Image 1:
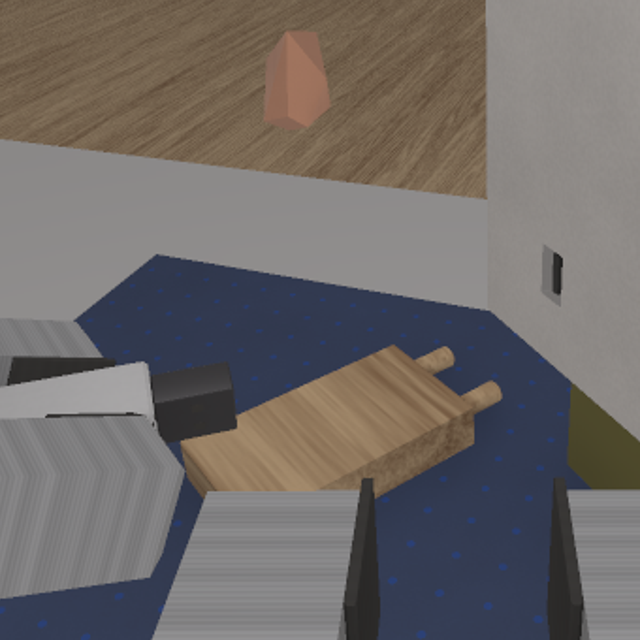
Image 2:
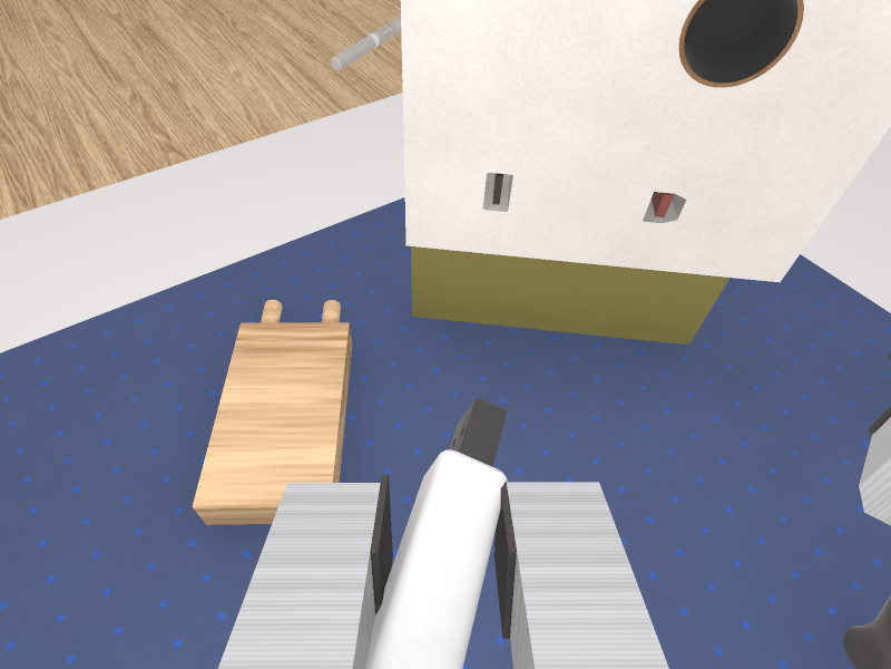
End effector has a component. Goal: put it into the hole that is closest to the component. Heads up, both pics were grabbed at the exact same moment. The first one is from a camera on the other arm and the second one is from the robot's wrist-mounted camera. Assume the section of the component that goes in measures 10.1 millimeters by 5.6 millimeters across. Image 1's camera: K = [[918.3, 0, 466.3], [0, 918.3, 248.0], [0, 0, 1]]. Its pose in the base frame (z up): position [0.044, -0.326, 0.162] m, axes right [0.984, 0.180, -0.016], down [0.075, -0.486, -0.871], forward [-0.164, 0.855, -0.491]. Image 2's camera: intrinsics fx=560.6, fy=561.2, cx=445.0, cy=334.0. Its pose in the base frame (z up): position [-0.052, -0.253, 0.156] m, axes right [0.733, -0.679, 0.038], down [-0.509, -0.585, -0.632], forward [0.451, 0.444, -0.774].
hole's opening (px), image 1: (551, 275)

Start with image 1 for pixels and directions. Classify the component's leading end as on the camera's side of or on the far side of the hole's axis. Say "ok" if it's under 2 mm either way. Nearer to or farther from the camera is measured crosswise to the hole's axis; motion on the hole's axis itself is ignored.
ok

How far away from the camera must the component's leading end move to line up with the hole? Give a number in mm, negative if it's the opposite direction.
-1.1
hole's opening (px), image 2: (497, 192)
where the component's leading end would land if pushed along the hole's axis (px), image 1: (551, 285)

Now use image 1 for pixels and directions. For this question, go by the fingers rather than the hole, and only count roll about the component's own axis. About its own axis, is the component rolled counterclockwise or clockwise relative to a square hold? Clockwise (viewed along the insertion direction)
clockwise
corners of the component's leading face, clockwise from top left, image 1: (227, 360), (234, 389), (237, 429), (231, 401)
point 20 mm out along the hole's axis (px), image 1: (455, 308)
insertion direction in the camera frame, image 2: [0.10, -0.77, 0.63]

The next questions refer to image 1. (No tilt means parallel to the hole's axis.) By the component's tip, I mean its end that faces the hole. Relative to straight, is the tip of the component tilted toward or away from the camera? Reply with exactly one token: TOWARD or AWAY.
TOWARD

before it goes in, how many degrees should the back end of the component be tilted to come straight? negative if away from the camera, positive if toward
+7°
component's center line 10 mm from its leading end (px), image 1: (164, 408)
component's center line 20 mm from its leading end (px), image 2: (449, 527)
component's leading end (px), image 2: (481, 417)
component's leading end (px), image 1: (232, 395)
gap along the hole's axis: 59.5 mm
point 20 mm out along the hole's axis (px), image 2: (493, 250)

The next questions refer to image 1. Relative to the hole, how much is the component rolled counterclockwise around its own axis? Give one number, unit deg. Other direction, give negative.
-16
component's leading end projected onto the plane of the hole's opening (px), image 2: (497, 199)

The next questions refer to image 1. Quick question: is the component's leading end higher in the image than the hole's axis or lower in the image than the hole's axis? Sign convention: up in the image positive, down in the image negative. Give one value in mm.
-1.6

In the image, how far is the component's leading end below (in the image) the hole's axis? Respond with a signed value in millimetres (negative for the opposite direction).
1.6
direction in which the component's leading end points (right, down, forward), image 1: [0.94, -0.15, 0.32]

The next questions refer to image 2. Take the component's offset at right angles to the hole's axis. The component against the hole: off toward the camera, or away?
away
